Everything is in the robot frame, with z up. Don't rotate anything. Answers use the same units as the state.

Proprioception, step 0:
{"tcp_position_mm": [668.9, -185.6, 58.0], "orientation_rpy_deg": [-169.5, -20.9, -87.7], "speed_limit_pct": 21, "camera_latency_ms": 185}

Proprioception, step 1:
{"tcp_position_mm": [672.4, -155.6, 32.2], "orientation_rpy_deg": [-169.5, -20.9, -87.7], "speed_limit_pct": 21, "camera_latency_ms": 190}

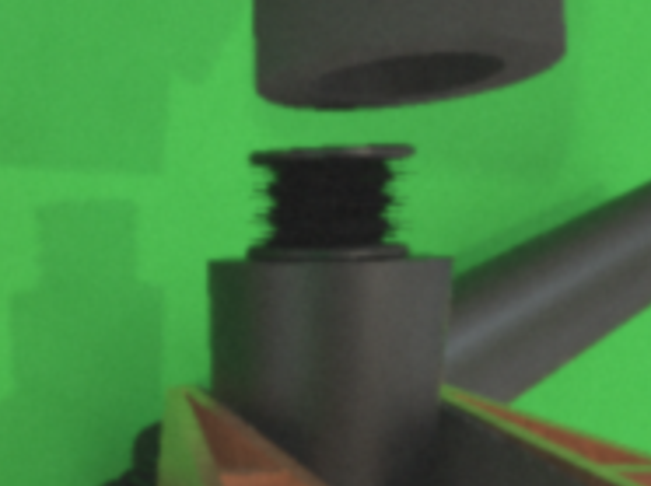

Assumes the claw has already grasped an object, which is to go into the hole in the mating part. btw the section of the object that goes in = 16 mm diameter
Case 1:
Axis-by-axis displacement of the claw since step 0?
[3.5, 30.0, -25.8]

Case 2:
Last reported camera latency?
190 ms

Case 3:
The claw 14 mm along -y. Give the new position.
[672.4, -169.6, 32.2]
